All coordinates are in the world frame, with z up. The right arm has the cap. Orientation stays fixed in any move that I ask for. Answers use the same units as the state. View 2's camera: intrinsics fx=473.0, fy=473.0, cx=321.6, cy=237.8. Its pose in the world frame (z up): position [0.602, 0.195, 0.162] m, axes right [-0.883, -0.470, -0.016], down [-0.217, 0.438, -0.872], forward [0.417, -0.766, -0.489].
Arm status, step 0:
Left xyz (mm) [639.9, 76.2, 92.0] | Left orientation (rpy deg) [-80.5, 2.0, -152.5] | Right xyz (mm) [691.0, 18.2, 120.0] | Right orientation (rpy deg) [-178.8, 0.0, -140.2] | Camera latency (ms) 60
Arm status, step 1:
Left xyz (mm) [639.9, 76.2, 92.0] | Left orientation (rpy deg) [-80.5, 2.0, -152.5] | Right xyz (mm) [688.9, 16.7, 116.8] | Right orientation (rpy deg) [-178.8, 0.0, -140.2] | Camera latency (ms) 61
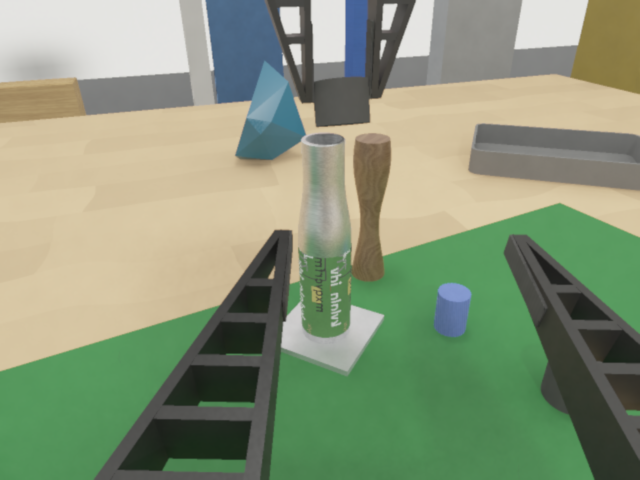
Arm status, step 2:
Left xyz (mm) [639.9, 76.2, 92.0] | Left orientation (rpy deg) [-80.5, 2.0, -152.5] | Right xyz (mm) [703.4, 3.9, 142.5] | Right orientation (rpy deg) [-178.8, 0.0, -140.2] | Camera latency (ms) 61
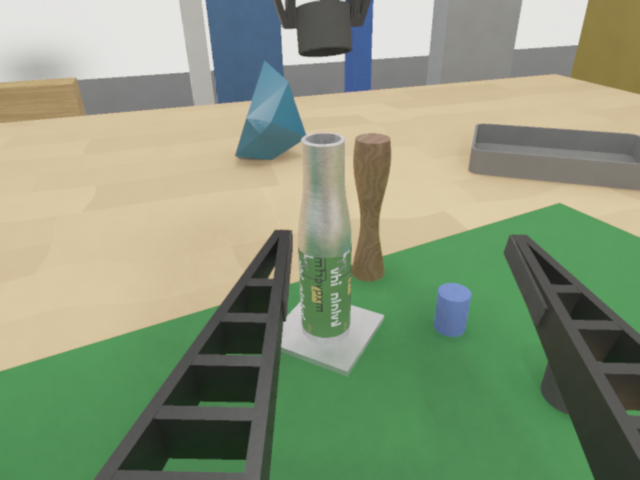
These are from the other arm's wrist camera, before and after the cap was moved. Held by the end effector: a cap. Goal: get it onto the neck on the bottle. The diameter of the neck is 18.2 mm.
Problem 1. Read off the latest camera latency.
61 ms
